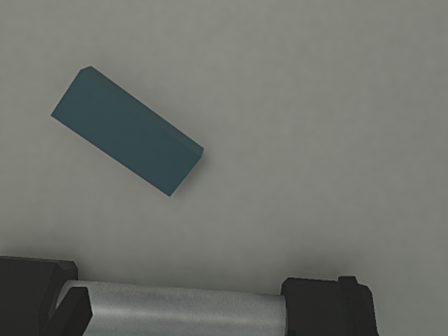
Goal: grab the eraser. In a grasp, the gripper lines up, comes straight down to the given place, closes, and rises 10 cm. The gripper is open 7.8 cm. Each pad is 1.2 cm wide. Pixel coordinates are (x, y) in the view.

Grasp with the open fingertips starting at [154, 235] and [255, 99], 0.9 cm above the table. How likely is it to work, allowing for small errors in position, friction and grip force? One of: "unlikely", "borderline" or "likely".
borderline
